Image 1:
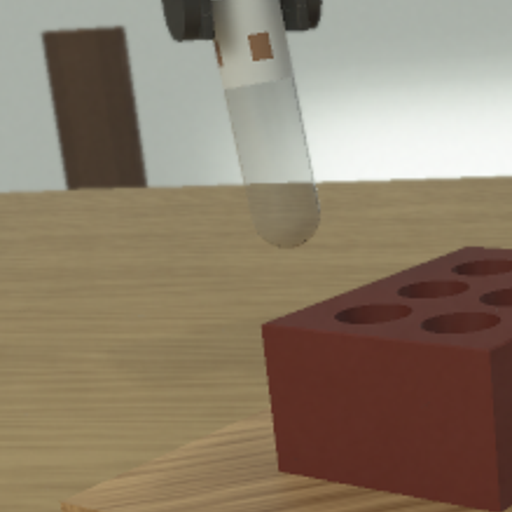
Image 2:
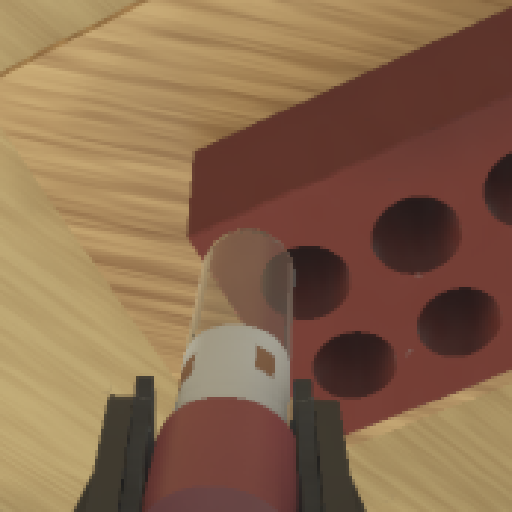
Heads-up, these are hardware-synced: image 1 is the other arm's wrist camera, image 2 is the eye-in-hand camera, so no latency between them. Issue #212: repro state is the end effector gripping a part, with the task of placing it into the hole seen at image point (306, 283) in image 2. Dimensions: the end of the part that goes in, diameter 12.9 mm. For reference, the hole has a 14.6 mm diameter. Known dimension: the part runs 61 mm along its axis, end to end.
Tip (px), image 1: [292, 246]
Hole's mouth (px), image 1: [373, 313]
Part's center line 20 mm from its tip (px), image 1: [270, 139]
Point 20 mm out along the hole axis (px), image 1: [363, 205]
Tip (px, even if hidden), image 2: [250, 253]
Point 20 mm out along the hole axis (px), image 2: [313, 360]
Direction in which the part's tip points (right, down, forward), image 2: [0.07, -0.41, 0.91]
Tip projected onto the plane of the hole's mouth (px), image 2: [249, 210]
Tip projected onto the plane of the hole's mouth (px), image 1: [299, 309]
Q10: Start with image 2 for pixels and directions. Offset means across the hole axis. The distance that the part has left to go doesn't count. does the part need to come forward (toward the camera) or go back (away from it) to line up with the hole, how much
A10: back, 14.1 mm
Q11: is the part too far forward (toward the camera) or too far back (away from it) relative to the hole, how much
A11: too far forward, 14.1 mm
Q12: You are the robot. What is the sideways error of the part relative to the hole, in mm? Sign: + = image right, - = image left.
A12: -8.3 mm
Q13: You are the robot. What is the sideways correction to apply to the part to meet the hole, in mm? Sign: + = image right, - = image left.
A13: +8.3 mm
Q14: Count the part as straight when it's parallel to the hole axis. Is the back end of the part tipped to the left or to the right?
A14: left
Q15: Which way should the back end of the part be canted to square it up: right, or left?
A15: It should be canted right.
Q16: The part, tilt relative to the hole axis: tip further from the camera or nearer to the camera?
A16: Further
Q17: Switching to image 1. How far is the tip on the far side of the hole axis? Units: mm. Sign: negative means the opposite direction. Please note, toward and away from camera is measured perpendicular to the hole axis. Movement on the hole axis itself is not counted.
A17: 9.0
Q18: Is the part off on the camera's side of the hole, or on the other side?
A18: the other side
